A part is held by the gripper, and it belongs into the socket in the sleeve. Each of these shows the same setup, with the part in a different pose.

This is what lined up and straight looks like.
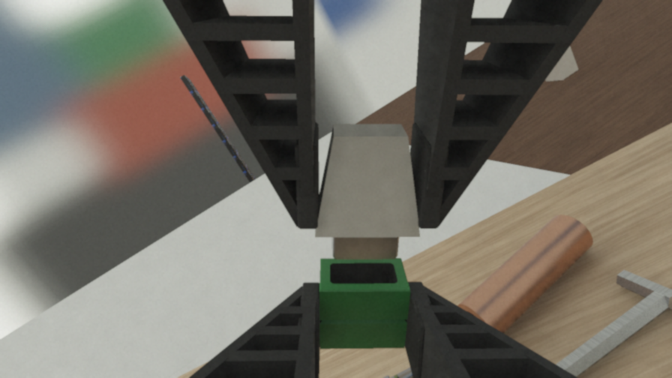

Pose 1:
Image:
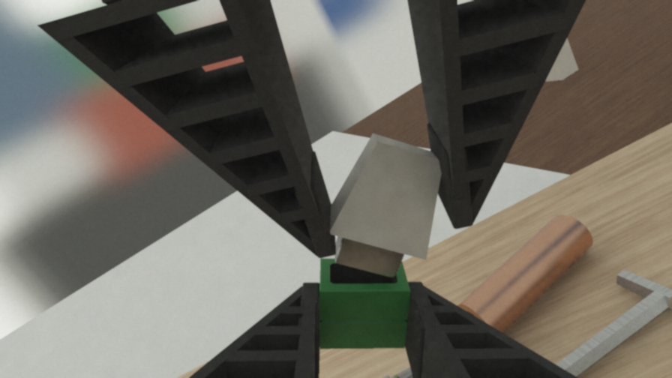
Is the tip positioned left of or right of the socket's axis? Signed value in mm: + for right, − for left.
0.1
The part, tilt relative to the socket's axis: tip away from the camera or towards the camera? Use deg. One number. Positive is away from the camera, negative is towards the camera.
-8.6
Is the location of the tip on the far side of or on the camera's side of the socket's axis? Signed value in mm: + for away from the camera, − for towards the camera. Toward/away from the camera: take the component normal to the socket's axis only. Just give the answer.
-0.5

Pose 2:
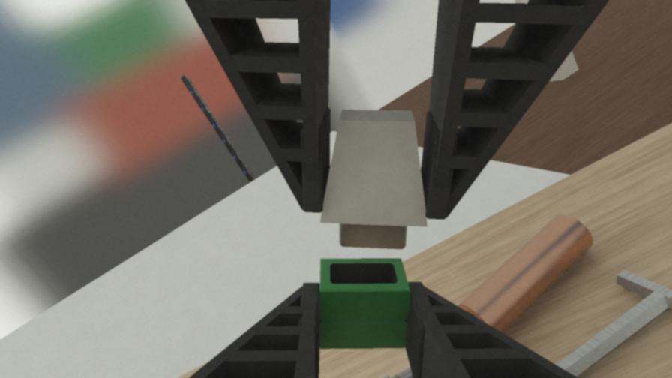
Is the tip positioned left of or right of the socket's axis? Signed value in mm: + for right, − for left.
2.3
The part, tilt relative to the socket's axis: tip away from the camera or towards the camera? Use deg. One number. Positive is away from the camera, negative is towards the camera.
0.1

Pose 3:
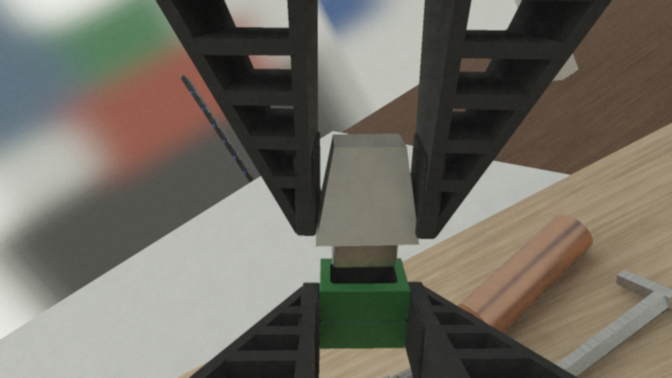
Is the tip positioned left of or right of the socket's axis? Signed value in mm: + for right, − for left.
-0.1
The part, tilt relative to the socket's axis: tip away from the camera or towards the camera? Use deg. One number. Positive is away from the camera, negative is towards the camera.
0.0
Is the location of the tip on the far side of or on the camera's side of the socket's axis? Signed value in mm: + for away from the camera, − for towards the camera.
0.5

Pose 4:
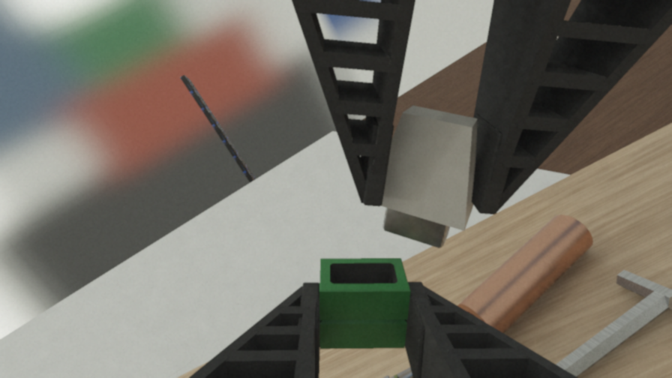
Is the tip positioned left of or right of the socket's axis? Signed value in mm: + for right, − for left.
14.8
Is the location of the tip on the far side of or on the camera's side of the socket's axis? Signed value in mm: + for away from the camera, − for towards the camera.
8.9
